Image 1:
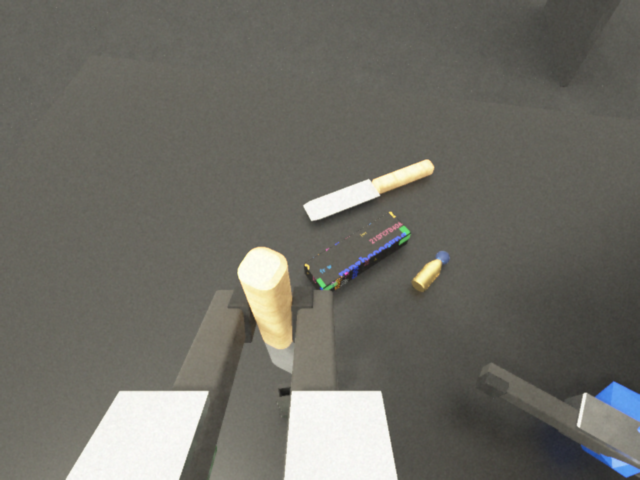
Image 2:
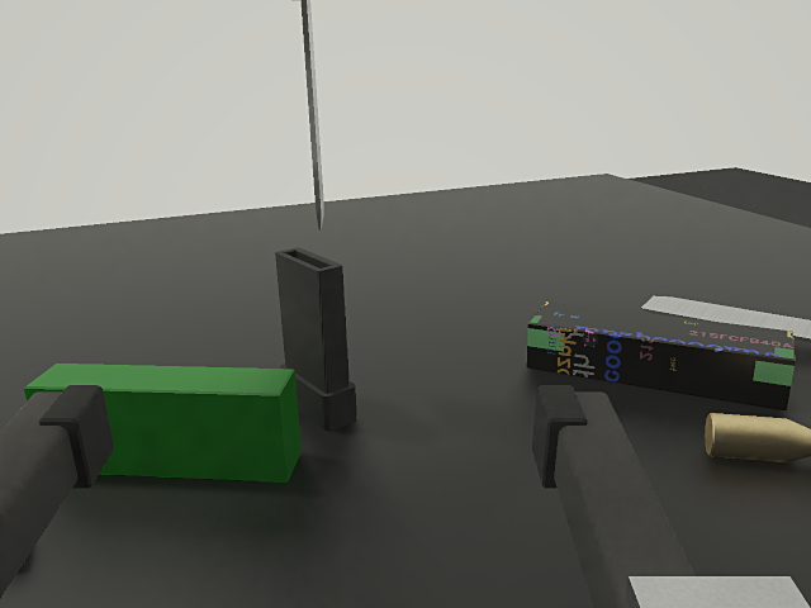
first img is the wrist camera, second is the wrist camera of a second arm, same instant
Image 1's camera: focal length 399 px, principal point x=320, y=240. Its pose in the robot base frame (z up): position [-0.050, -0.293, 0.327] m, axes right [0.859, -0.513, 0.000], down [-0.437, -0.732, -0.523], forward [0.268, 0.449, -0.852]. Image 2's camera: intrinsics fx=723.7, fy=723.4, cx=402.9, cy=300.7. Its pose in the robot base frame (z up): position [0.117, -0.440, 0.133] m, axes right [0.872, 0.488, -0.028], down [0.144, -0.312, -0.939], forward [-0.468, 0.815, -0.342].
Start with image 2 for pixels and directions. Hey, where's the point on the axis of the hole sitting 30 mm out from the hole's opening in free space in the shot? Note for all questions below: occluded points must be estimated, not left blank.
x=301, y=174

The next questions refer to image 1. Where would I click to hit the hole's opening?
x=299, y=389

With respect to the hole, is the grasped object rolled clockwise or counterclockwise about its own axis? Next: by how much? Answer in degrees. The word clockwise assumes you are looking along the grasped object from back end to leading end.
33 degrees clockwise

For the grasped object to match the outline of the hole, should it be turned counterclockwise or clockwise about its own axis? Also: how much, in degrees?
33 degrees counterclockwise

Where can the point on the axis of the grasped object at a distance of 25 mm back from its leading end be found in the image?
x=287, y=361

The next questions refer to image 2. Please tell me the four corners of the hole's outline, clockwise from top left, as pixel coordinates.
x=284, y=252, x=295, y=249, x=332, y=265, x=320, y=268

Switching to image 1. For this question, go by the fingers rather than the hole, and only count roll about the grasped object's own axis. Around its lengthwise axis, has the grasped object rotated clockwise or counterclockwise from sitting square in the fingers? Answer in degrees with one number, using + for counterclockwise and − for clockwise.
-26

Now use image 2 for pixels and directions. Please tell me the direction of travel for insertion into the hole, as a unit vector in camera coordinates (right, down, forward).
[0.03, 0.94, 0.34]

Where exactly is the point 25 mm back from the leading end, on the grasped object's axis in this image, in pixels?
x=316, y=153

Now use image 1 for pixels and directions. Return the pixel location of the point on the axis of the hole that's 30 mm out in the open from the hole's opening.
x=297, y=379

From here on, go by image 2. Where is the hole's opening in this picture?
x=307, y=258

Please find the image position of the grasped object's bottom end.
x=321, y=223

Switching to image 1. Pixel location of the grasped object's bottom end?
x=290, y=372

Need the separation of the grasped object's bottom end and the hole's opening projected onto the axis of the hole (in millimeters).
10.6

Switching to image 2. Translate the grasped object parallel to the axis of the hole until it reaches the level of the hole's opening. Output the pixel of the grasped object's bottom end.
x=323, y=251

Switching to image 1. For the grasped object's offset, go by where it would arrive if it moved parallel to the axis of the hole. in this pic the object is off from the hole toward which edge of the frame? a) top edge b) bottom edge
a

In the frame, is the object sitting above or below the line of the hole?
Above

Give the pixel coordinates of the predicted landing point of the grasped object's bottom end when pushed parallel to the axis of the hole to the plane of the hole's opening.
x=291, y=376
